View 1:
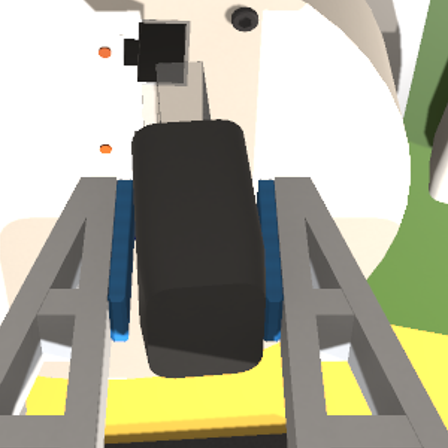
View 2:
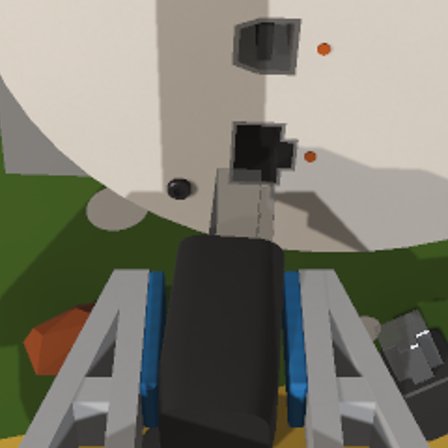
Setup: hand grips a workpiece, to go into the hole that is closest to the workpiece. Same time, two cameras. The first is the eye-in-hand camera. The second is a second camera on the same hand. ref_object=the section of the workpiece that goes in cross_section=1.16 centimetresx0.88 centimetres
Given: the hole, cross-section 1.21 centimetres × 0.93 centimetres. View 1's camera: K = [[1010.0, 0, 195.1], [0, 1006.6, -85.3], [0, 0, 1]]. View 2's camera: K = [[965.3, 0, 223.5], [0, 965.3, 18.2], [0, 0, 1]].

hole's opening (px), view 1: (161, 53)
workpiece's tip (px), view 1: (179, 92)
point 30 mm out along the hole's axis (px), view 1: (154, 212)
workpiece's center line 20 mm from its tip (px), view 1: (191, 196)
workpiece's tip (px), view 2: (239, 194)
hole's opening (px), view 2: (256, 154)
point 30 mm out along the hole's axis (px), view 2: (262, 306)
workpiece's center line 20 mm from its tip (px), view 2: (228, 304)
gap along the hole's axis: 8.6 mm
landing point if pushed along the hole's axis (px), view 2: (238, 155)
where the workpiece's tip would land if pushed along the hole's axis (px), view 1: (180, 52)
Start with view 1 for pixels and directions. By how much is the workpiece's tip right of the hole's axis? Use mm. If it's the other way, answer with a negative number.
2.9
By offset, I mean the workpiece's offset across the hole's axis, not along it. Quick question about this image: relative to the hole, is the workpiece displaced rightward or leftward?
It's displaced rightward.
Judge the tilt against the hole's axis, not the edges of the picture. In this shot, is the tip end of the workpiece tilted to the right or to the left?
It's tilted to the left.
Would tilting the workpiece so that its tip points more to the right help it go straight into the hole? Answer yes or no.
yes
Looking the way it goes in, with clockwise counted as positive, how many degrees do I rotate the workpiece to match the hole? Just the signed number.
+2.6
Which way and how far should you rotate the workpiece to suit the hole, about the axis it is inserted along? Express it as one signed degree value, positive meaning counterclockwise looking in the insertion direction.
-2.6°
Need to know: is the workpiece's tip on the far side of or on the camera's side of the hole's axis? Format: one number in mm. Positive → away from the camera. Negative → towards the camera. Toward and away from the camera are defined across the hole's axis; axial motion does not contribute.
-0.4
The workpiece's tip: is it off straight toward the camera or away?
Away, by 3.3°.
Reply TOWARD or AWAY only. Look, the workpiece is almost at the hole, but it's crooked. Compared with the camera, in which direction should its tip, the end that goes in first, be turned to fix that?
TOWARD
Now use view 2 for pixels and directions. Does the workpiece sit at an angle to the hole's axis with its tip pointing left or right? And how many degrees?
5.1 deg right
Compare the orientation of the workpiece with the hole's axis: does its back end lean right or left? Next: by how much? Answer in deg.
5.1 deg left
